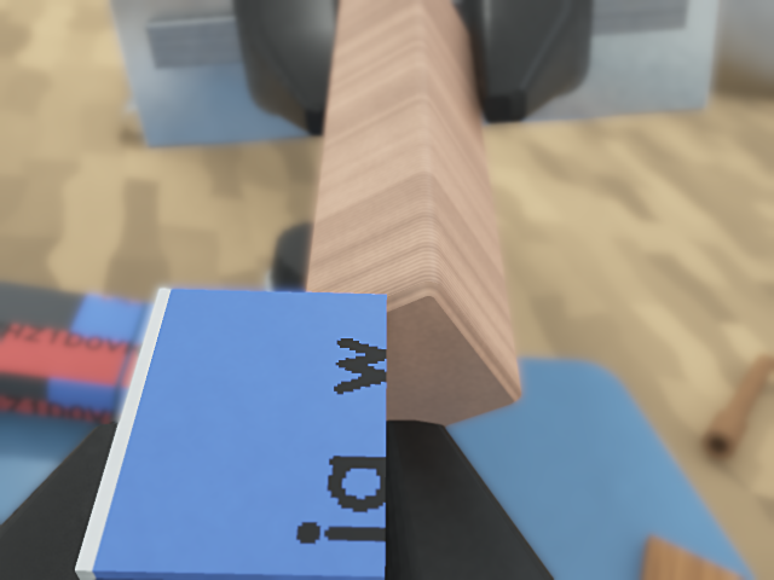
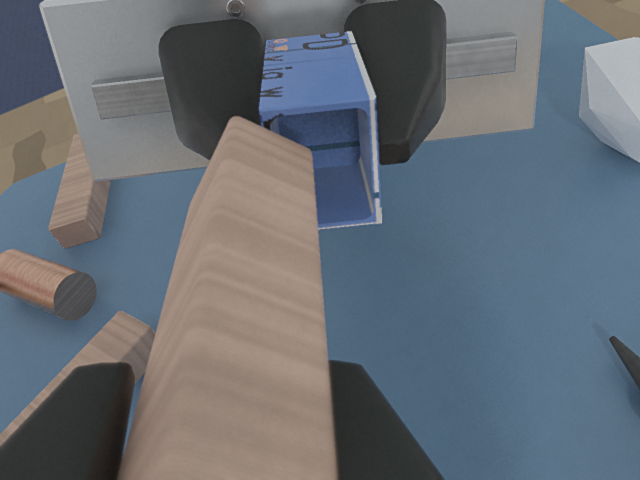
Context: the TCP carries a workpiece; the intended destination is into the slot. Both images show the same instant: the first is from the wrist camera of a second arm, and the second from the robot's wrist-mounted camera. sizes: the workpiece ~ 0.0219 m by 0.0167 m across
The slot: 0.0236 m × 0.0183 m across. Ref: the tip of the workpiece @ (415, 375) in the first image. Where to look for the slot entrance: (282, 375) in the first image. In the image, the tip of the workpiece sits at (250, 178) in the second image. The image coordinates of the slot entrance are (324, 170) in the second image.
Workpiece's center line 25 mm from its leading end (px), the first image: (412, 226)
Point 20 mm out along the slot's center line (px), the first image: (298, 249)
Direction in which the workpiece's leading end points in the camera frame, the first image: [-0.01, 0.70, -0.72]
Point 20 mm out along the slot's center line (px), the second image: (330, 221)
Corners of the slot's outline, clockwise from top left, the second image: (268, 117), (368, 106), (374, 218), (284, 227)
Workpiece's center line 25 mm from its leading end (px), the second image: (242, 249)
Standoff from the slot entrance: 0.4 mm
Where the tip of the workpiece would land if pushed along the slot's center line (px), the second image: (250, 177)
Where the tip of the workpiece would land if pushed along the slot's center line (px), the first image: (415, 378)
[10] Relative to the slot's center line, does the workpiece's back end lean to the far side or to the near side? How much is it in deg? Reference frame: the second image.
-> Far side, 1°
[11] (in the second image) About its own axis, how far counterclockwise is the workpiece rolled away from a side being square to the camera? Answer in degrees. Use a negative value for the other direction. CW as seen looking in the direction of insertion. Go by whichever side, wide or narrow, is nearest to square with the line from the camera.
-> -19
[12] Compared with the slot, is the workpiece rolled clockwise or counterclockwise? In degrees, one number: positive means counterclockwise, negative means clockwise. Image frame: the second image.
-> -33
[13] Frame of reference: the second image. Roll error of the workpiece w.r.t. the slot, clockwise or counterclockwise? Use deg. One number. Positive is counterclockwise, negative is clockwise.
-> -33
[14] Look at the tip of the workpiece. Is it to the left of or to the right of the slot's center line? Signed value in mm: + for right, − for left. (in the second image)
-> -14.2
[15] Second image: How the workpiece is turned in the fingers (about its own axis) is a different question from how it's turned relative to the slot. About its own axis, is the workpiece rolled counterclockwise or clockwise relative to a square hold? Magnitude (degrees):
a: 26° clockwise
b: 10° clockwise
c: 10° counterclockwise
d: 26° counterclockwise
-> a
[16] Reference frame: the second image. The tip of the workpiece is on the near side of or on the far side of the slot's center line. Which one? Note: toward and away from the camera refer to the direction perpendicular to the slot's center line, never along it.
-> Far side
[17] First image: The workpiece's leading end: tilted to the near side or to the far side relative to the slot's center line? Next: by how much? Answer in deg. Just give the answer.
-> Near side, 1°
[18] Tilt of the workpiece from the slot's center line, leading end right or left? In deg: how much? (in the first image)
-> 0°
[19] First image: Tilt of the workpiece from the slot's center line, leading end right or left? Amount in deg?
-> 0°
